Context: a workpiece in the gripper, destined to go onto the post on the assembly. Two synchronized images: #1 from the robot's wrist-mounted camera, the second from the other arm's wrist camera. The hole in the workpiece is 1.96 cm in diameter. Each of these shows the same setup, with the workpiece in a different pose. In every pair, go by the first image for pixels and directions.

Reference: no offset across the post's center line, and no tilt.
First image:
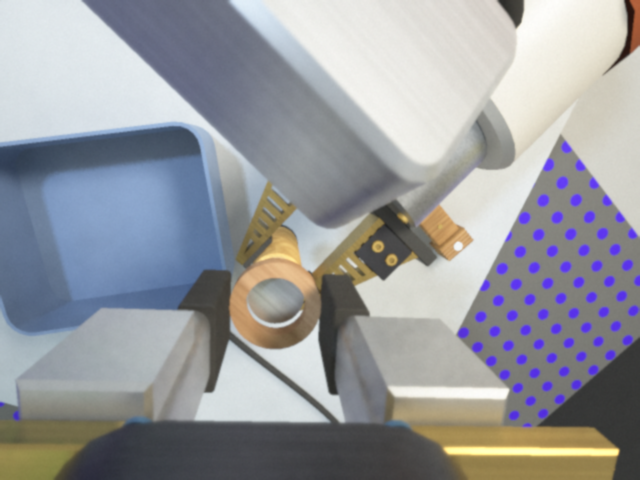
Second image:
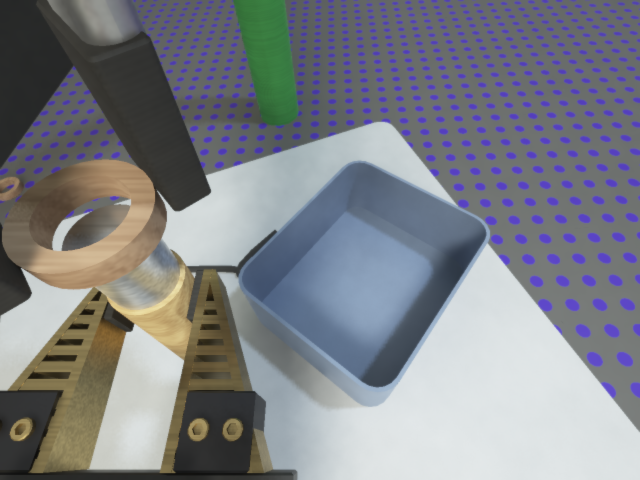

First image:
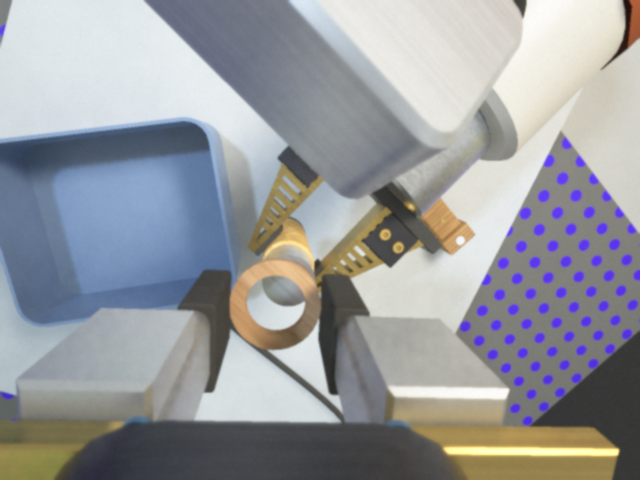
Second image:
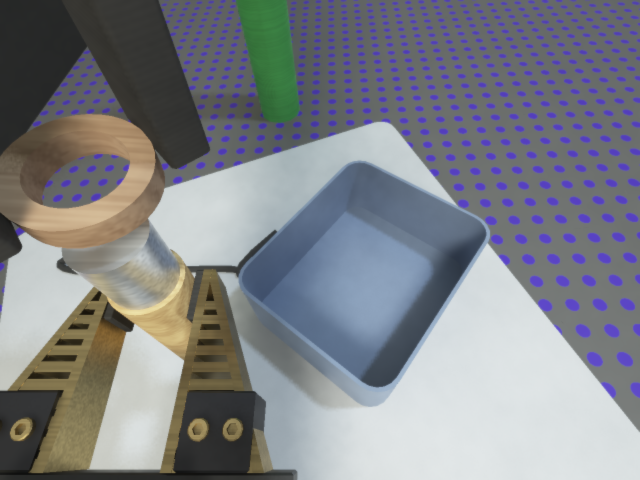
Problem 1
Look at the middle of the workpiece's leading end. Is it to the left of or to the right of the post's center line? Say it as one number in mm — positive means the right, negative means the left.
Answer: -4.4
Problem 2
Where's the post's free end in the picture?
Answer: [288, 281]
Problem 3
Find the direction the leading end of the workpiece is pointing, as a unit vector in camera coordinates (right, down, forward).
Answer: [-0.04, -0.08, 1.00]

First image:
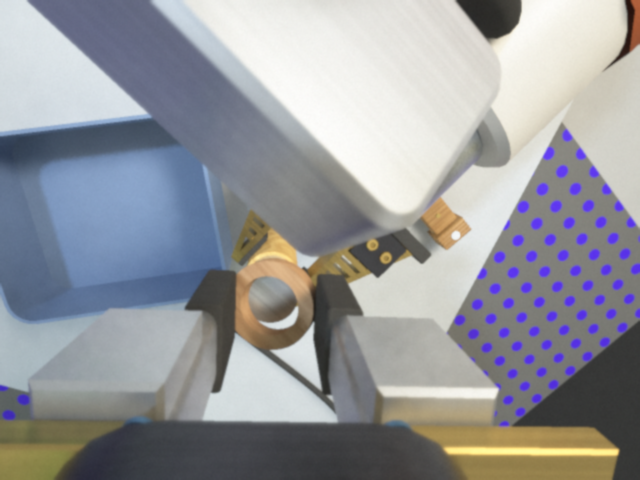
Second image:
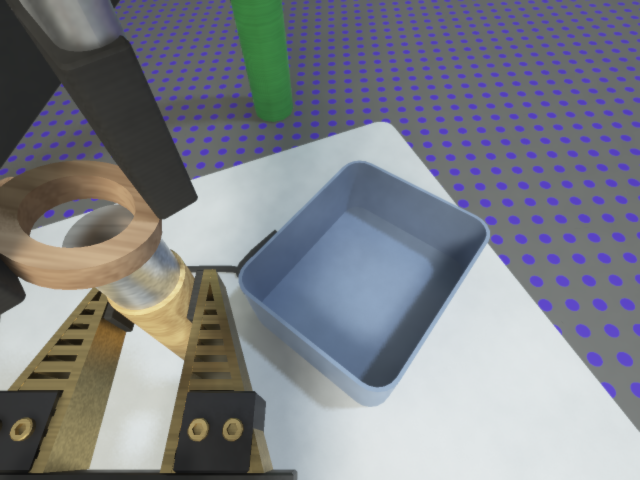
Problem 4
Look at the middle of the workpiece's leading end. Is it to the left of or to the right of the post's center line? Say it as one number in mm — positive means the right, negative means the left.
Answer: 1.9
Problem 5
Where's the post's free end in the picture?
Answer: [270, 297]
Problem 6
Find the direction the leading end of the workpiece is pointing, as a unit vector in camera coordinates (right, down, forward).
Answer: [0.24, -0.13, 0.96]
